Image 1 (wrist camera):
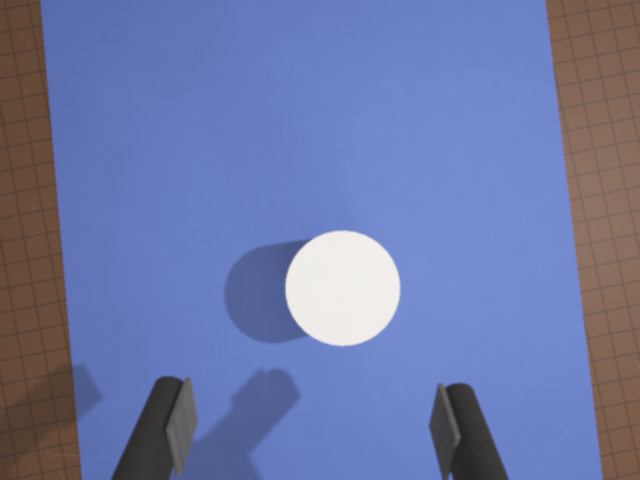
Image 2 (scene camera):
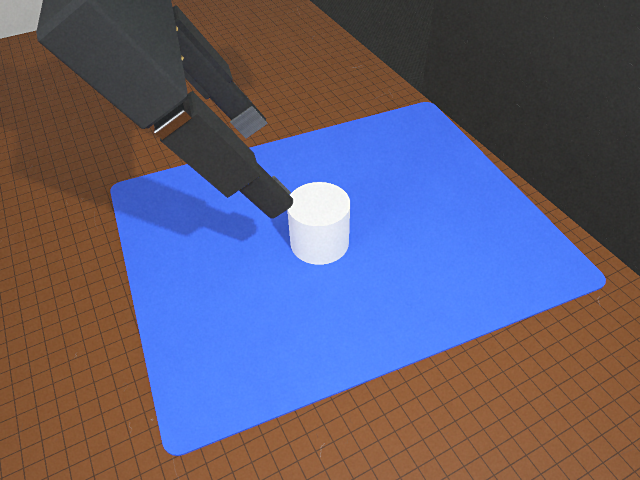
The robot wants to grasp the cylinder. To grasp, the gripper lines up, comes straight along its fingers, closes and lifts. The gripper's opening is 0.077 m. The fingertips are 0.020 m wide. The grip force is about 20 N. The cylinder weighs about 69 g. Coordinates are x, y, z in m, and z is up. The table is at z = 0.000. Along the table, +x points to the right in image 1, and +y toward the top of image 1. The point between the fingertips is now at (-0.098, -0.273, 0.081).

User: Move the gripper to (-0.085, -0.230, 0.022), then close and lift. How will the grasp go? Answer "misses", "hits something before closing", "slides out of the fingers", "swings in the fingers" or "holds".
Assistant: holds
